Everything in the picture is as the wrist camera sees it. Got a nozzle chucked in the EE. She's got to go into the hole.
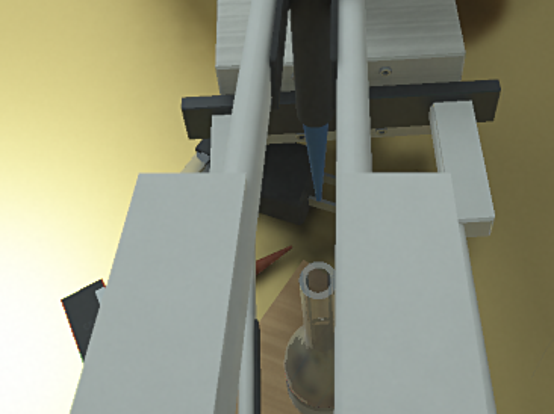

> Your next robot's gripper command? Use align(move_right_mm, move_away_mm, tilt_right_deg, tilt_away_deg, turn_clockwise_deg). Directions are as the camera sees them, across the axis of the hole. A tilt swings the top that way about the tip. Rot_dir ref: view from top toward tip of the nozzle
align(-1.8, -7.7, -1, 0, 0)
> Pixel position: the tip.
[318, 199]
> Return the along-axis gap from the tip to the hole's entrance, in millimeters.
37.0 mm
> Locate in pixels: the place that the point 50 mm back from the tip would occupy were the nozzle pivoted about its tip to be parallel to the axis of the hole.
[312, 100]
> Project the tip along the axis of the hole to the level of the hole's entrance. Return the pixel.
[322, 256]
